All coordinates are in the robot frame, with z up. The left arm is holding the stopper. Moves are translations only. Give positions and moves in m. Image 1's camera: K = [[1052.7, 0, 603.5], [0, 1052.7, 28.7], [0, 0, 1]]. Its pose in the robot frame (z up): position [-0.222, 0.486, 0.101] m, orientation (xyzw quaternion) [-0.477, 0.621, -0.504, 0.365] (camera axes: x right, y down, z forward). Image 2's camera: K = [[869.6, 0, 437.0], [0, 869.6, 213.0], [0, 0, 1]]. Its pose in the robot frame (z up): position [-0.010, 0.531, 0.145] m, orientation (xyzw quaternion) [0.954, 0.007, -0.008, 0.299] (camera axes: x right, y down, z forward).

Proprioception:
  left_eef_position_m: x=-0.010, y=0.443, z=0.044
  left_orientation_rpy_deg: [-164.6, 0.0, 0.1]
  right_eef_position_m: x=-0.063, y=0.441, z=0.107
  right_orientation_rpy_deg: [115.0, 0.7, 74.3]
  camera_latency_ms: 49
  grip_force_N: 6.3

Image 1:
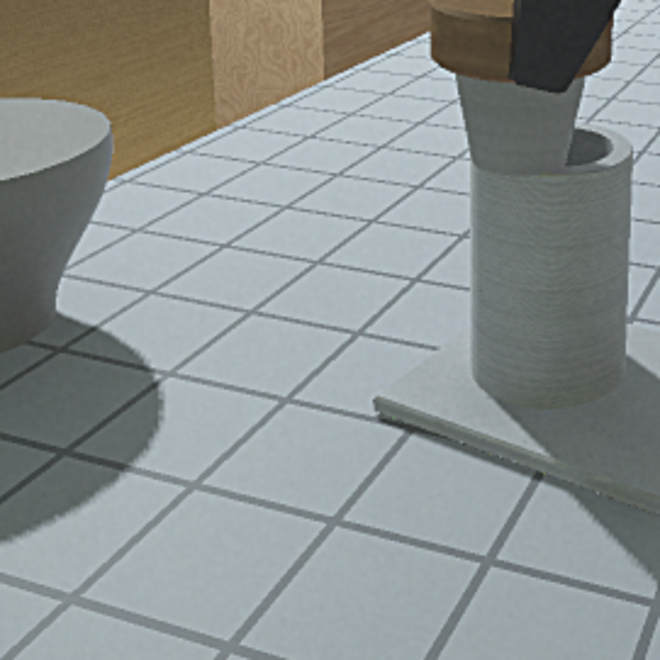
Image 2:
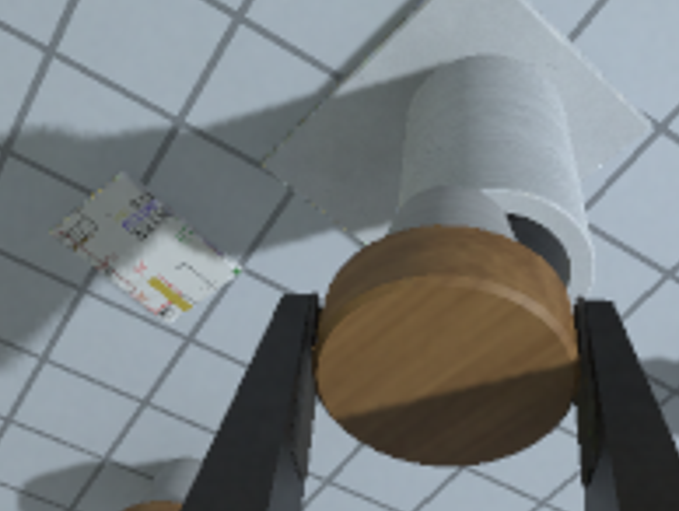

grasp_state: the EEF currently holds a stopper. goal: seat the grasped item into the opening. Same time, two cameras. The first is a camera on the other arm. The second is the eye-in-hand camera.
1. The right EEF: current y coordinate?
0.441 m
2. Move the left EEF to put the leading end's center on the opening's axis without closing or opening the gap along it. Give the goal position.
x=-0.002, y=0.434, z=0.044
